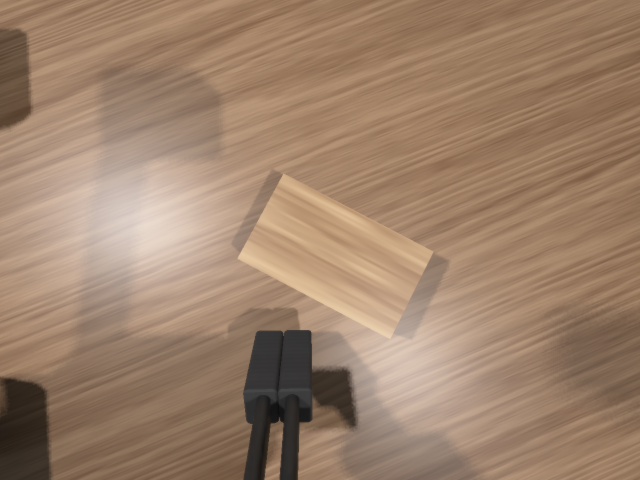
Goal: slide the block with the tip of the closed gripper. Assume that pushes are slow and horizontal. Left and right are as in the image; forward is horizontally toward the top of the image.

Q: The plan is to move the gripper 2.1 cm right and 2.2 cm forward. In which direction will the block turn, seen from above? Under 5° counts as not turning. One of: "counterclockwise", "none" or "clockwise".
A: counterclockwise
